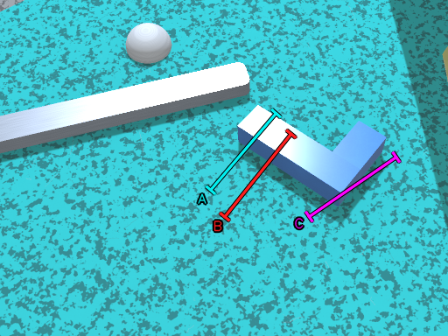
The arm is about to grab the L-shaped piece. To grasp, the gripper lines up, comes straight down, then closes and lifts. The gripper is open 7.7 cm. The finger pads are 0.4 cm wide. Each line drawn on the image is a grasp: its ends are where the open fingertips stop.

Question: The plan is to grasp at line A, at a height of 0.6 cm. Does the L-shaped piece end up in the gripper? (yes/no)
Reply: yes
